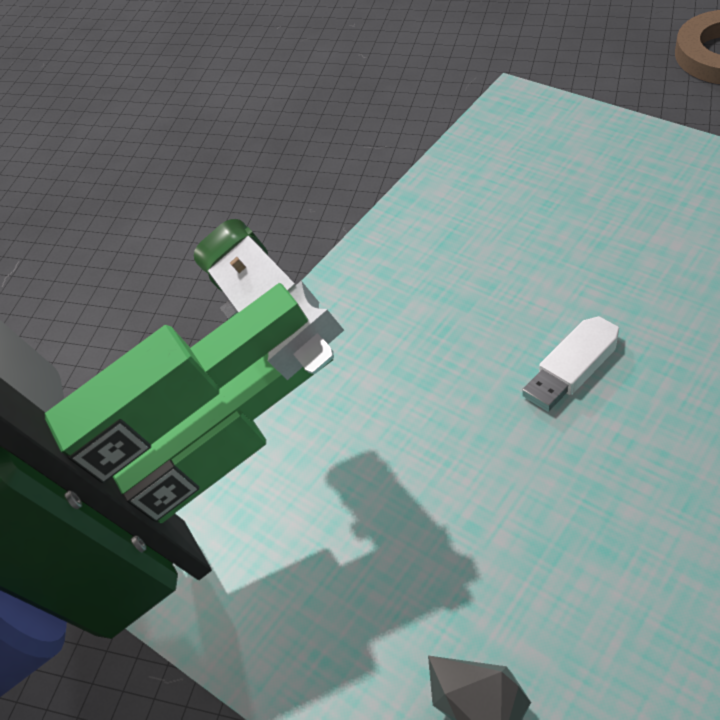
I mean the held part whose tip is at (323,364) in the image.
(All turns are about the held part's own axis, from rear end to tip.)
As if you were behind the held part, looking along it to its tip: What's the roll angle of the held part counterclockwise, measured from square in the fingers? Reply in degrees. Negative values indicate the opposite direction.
-5
